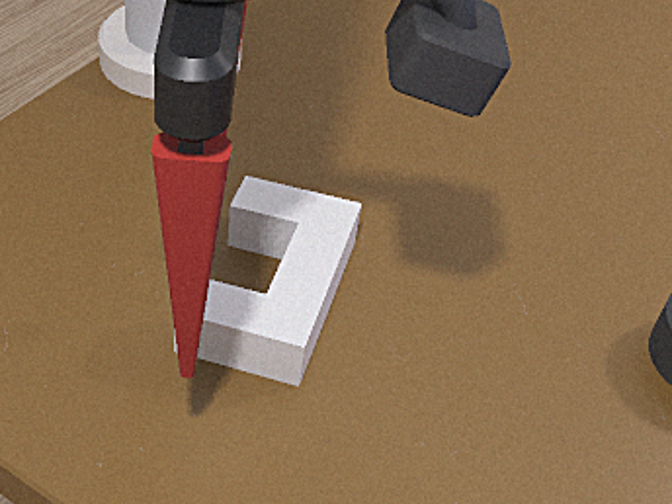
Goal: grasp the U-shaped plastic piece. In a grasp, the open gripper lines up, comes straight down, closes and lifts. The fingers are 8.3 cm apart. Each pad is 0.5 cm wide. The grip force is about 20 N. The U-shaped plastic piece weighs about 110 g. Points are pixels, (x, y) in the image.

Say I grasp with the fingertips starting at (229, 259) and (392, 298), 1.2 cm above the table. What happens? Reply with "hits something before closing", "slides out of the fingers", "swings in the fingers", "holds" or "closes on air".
holds
